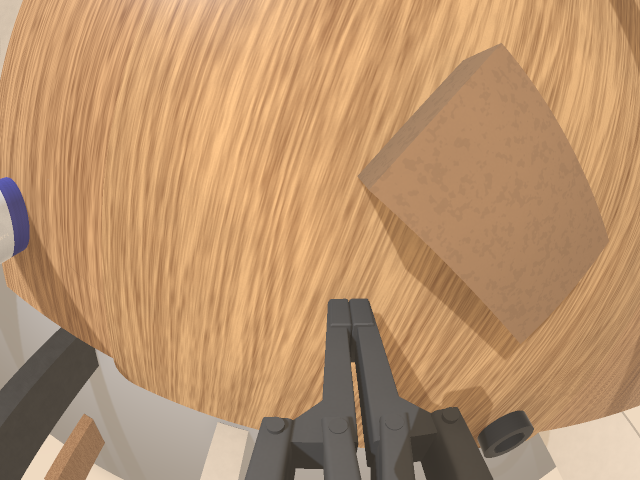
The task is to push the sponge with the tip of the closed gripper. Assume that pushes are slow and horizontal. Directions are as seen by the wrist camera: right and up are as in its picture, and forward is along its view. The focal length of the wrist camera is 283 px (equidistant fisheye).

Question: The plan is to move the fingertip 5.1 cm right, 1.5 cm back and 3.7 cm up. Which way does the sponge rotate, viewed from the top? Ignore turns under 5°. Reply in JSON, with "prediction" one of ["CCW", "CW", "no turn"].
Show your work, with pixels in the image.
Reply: The push goes from (347, 317) to (474, 232).
In the image, it goes mostly right.
The center of mass is at (509, 209). Projected to the push's height, it's at (504, 207).
The push's line passes through the center of mass.
Pushing right, through the center of mass, slides it with almost no turn.
Answer: {"prediction": "no turn"}

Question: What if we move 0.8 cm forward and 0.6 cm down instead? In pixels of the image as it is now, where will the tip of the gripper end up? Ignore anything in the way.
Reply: (346, 325)

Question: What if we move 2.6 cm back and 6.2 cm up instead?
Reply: (355, 156)
